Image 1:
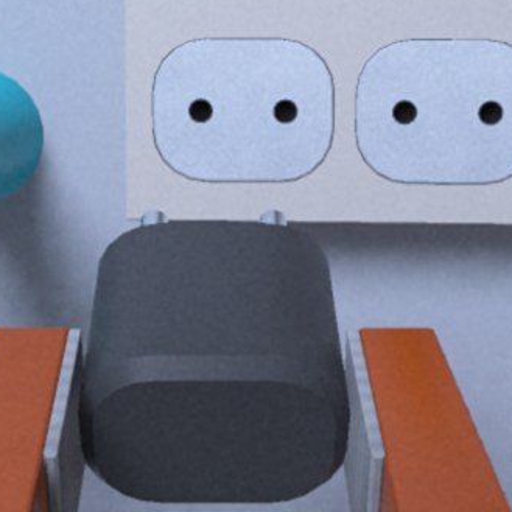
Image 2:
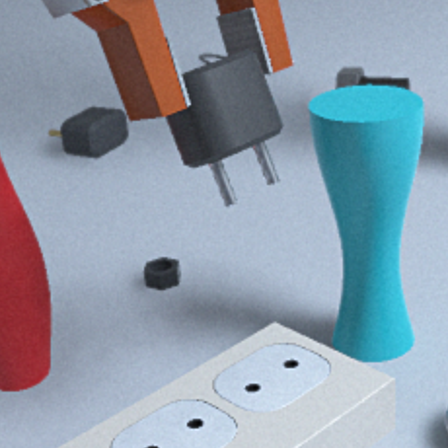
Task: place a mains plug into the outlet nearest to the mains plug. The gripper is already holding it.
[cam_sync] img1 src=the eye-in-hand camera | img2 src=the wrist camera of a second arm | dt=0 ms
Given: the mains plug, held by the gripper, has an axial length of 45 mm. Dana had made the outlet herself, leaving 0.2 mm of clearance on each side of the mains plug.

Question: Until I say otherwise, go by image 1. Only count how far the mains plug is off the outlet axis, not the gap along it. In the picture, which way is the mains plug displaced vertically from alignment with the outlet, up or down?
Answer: Down
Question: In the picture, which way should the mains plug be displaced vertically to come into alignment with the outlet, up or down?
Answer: Up
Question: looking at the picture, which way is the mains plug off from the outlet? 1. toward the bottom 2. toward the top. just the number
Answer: 1
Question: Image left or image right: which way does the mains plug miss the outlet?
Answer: Image left
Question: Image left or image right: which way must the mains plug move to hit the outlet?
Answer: Image right
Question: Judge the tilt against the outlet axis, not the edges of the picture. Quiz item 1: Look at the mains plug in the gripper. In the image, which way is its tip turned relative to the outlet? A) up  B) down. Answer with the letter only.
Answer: A
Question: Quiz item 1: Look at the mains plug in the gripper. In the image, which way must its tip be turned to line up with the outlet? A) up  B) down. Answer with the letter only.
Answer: B
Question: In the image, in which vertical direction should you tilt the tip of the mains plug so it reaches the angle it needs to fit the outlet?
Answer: Down
